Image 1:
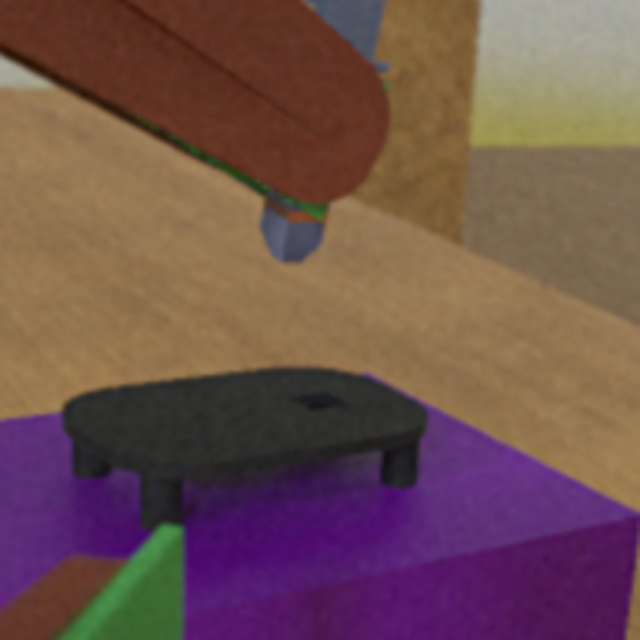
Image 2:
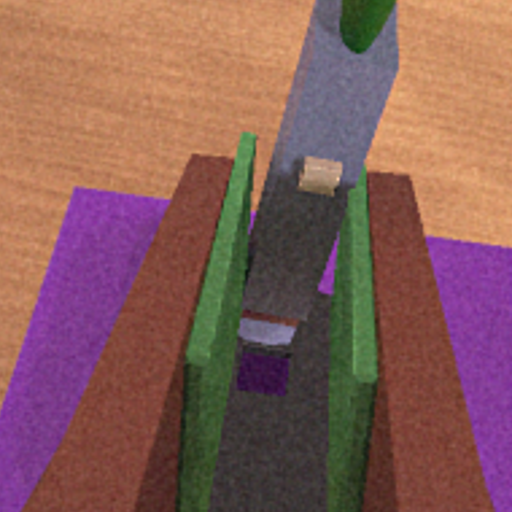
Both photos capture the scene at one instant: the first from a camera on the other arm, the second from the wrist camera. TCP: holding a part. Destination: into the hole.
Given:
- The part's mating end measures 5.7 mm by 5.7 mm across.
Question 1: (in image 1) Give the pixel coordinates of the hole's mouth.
[318, 400]
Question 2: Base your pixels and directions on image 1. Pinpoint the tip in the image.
[285, 259]
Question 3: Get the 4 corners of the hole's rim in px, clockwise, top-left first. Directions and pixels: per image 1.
[287, 396], [326, 391], [350, 404], [311, 410]
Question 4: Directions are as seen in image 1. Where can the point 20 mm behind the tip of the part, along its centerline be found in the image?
[317, 104]
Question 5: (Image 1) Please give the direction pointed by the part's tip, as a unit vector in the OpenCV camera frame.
[-0.25, 0.88, 0.40]
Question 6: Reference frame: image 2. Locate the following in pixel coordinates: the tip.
[259, 332]
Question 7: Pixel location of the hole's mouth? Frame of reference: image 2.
[263, 369]
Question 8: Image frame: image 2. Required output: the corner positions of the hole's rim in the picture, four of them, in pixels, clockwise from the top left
[243, 344], [291, 351], [284, 396], [235, 388]
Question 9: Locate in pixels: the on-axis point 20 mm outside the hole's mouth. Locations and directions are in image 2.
[269, 281]
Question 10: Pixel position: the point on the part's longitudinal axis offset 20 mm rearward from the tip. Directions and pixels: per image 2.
[298, 211]
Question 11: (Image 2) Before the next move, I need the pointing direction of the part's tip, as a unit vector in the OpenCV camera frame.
[-0.17, 0.71, 0.68]
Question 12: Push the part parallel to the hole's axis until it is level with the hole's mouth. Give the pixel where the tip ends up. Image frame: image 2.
[254, 415]
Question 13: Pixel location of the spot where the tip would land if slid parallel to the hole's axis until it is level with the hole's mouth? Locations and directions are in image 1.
[278, 405]
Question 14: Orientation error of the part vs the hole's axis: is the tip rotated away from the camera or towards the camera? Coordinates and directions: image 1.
away
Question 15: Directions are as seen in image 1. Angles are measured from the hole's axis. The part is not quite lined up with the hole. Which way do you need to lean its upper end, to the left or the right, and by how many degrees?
To the left, 8.6°
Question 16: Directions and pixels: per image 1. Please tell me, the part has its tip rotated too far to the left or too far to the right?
Too far to the left.
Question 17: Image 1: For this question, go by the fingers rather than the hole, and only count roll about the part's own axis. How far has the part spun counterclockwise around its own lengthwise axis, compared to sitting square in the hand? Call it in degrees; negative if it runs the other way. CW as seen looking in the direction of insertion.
0.3
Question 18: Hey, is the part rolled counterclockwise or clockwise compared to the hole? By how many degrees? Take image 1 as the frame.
2.9 deg counterclockwise
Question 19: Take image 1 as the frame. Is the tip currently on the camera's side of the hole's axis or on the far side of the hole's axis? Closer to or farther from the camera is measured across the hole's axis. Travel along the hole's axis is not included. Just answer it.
camera's side
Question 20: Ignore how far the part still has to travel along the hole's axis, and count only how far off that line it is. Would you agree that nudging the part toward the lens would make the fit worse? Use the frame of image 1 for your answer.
Yes
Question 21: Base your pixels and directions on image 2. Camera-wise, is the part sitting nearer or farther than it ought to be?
nearer
